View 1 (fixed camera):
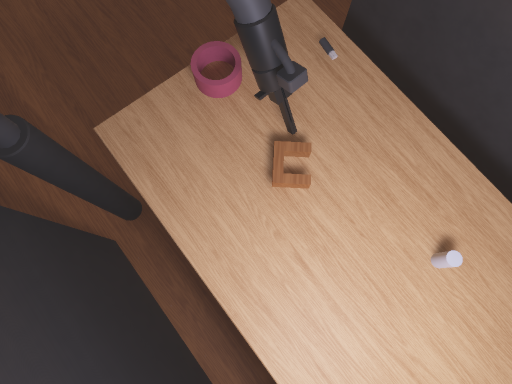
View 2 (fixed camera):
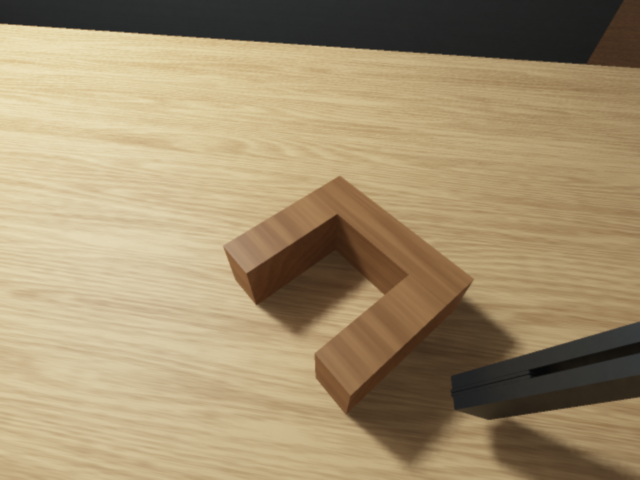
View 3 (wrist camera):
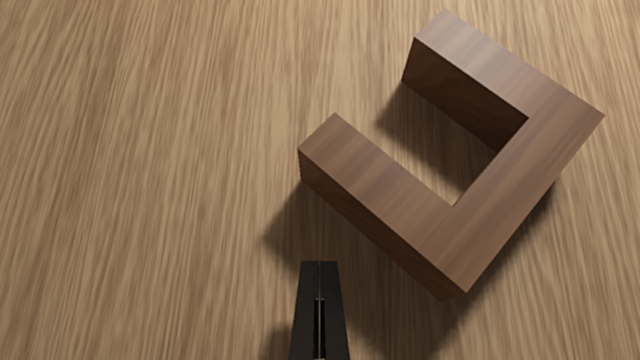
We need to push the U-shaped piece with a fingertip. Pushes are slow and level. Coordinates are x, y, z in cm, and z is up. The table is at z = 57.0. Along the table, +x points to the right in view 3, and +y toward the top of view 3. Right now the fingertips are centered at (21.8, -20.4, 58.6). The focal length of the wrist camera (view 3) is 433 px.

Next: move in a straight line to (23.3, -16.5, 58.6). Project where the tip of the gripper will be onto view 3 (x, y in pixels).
(360, 173)

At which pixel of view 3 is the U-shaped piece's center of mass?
(455, 159)

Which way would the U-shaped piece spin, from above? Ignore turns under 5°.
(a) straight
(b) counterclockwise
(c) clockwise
c

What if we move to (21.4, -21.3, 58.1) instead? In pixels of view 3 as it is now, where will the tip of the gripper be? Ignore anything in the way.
(307, 316)

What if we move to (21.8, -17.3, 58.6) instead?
(319, 196)
